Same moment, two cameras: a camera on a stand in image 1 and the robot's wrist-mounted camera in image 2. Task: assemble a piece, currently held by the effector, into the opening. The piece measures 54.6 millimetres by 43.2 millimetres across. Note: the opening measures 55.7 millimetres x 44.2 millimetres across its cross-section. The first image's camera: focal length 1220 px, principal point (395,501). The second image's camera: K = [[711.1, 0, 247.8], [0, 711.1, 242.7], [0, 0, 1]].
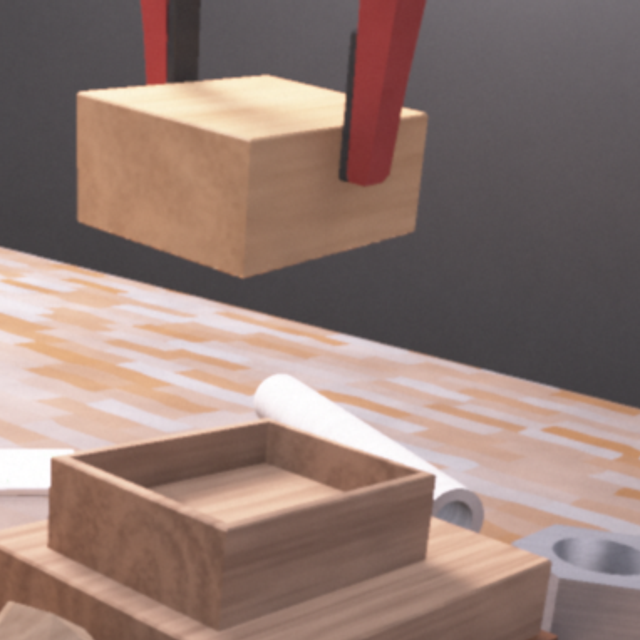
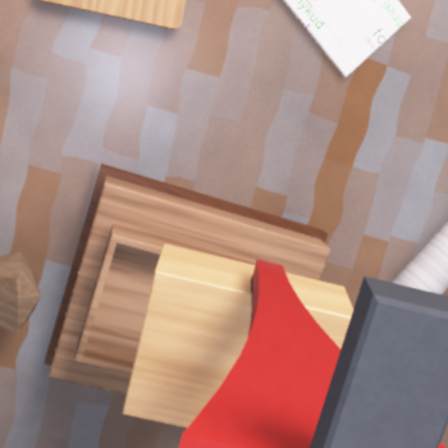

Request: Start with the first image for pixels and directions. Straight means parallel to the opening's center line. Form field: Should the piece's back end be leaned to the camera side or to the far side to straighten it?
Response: The back end should be leaned 9° to the far side.
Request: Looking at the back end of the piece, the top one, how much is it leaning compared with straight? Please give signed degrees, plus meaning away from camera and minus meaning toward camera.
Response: -9°
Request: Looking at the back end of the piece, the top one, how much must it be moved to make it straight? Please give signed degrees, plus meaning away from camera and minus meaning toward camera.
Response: +9°
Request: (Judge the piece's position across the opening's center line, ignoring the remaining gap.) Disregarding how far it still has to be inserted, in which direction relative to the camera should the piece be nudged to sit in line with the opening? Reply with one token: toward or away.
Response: toward
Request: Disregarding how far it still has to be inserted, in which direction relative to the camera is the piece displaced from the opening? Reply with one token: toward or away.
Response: away
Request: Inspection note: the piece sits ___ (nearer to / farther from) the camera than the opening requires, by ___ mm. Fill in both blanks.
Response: Farther from, 19.9 mm
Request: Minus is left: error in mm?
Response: -3.4 mm
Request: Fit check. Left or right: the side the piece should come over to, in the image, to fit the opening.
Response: Right
